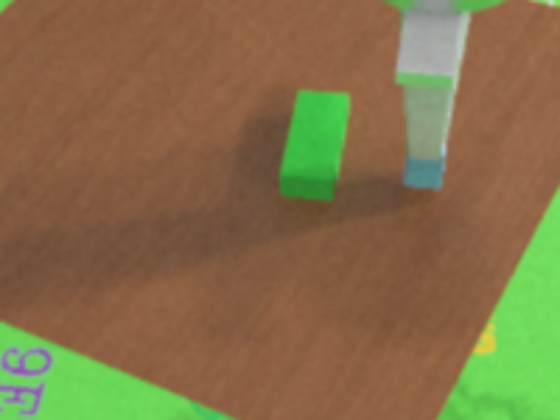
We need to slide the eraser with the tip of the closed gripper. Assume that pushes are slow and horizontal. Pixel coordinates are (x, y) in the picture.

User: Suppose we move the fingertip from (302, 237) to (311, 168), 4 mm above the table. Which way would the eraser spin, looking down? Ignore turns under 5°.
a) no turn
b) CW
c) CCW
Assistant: a
